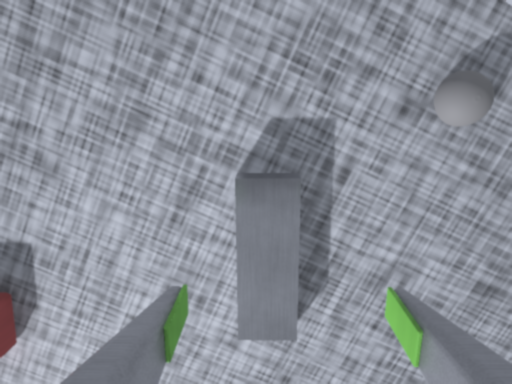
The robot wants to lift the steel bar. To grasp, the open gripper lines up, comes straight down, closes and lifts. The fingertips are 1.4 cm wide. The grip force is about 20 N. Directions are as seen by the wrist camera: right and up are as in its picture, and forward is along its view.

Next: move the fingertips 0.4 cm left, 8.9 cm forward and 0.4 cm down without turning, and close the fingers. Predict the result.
The fingers miss it, and close on air.
